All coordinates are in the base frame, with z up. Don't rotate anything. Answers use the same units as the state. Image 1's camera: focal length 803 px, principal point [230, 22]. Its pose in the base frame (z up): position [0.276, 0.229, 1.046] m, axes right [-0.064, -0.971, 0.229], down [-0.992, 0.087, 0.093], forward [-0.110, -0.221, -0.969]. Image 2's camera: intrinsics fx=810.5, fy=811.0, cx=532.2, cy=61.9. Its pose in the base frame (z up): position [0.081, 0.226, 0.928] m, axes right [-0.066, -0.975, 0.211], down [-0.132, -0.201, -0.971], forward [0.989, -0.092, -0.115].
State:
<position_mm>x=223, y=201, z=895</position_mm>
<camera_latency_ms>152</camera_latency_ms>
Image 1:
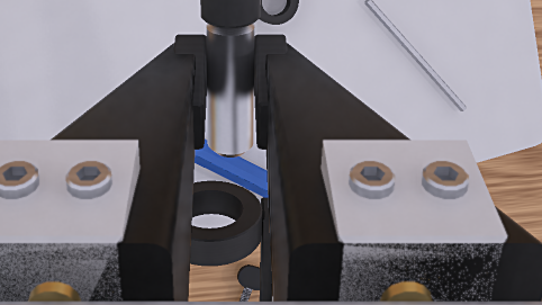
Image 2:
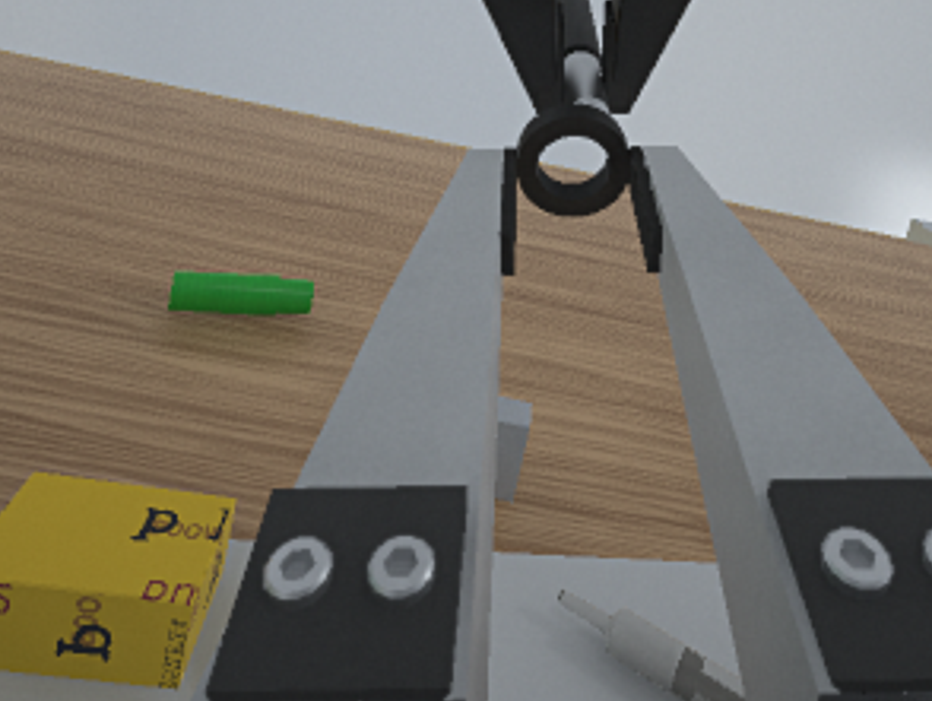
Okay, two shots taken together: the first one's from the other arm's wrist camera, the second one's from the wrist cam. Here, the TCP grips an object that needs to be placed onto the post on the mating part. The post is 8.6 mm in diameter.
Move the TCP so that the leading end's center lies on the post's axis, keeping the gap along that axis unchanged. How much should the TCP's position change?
x=0, y=-4, z=1
